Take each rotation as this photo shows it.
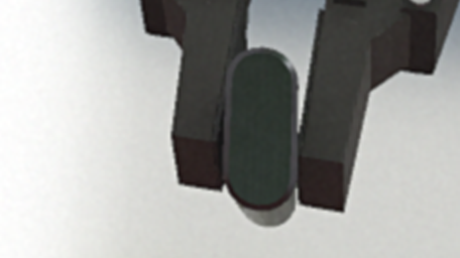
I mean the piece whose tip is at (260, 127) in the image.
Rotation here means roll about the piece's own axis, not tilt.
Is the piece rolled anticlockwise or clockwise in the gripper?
anticlockwise
